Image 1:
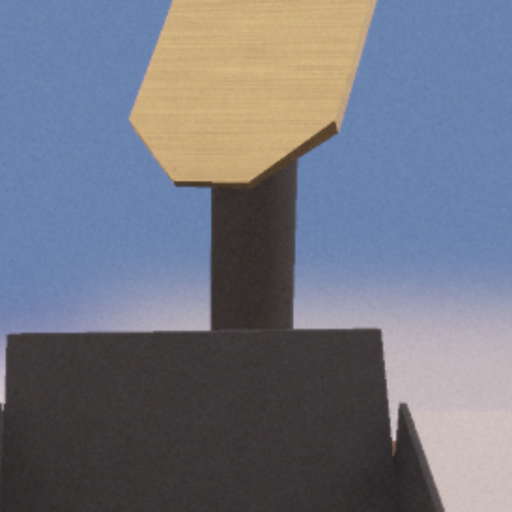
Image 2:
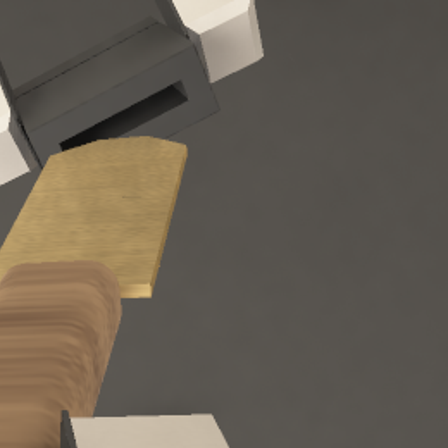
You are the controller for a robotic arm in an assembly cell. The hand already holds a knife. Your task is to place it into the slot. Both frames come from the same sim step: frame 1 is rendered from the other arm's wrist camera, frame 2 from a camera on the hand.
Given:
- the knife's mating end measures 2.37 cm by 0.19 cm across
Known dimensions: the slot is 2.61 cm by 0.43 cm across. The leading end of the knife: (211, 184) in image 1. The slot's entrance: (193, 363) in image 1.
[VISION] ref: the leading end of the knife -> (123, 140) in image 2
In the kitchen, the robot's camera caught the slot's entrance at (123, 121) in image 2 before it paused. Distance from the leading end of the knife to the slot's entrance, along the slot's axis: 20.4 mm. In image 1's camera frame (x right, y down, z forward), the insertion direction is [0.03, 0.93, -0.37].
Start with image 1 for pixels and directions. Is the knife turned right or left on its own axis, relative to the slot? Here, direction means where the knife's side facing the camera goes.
Left

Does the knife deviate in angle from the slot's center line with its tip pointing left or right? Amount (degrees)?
Left, 17°

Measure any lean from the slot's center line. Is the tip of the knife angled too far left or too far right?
Too far left

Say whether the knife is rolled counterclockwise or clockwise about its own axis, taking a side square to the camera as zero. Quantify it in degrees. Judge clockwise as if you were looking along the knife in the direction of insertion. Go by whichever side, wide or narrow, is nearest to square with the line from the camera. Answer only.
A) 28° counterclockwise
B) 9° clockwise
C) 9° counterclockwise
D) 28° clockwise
D

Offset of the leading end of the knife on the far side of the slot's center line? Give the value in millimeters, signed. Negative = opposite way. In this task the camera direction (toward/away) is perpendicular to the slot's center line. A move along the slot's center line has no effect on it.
-1.7

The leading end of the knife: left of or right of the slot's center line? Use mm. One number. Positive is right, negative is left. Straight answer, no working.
2.5

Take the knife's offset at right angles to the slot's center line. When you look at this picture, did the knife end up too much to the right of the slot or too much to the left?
right

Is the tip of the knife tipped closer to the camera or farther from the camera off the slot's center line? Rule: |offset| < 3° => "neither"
neither

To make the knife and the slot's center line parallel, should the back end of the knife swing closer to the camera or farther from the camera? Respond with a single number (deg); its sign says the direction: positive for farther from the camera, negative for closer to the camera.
-1
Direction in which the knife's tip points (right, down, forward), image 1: [-0.27, 0.89, -0.37]
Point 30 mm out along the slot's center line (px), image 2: (148, 154)
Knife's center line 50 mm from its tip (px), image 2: (77, 256)
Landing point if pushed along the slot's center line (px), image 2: (108, 119)
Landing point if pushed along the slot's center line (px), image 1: (218, 354)

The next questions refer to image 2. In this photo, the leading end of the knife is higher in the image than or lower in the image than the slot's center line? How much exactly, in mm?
Higher, 0.5 mm
